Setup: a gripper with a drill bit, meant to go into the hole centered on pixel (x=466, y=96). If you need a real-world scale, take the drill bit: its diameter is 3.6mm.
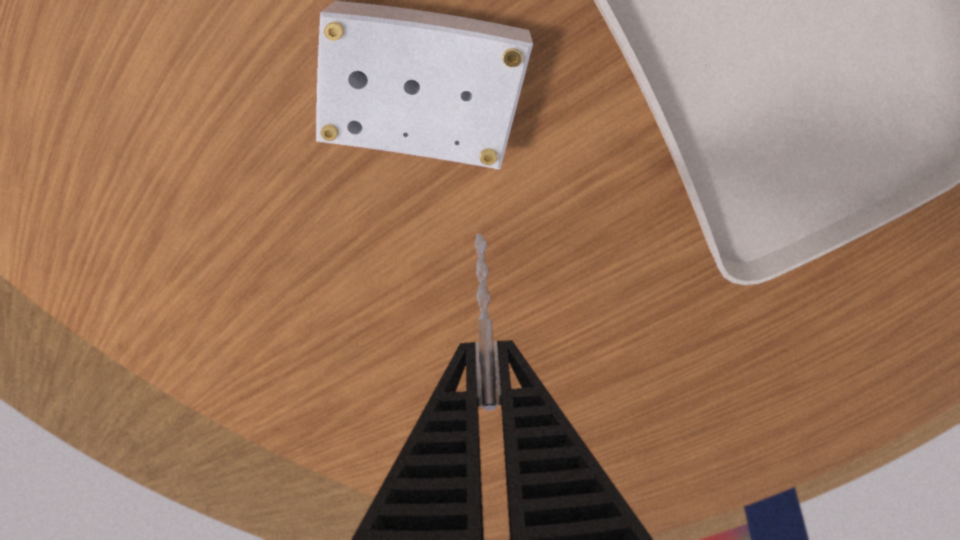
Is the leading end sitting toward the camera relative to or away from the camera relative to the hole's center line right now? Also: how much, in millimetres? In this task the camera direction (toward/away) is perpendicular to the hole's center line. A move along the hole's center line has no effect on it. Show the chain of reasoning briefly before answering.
Leading end at (480, 237), hole at (466, 96)
Gap along the axis ≈ 42.7 mm
Pushed straight in, it lands at (482, 160)
Its miss has a component of 63.4 px away from the camera
Scale that way ≈ 2.58 px/mm
Offset = 63.4 / 2.58 = 24.6 mm
Final answer: 24.6 mm away
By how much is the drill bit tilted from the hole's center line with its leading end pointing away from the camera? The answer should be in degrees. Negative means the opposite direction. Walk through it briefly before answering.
If it were straight, the drill bit would be seen about 40° from end-on
It's seen about 47° from end-on
Its tail end leans 47 - 40 = 7° away from the camera, so its leading end points toward the camera
Final answer: -7
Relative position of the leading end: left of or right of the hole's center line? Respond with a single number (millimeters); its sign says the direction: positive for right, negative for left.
6.9
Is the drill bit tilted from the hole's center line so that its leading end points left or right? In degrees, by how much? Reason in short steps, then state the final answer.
Leading end at (480, 237)
50 mm back along its center line: (489, 400)
If it were straight, that would be at (476, 386)
The difference has a component of 14.1 px right
At about 4.54 px/mm, that's 14.1 / 4.54 = 3.1 mm
Its tail end leans asin(3.1 / 50) = 4° that way, so its leading end points left
Final answer: 4 deg left
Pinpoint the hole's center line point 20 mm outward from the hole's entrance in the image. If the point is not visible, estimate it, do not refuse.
(463, 122)
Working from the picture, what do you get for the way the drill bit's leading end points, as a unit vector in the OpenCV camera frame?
[-0.04, -0.78, 0.63]
